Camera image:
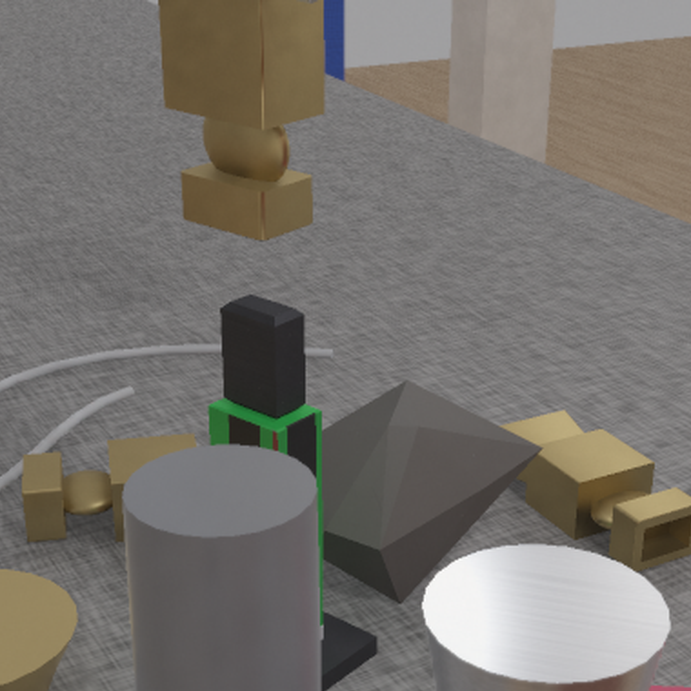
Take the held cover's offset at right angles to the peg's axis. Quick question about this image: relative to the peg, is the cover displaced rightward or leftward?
It's displaced leftward.

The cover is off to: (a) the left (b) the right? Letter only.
a

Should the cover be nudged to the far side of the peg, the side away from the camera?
No

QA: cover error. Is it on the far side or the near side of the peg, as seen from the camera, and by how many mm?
Far side, 3.5 mm

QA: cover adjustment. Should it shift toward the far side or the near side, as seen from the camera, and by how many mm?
Near side, 3.5 mm
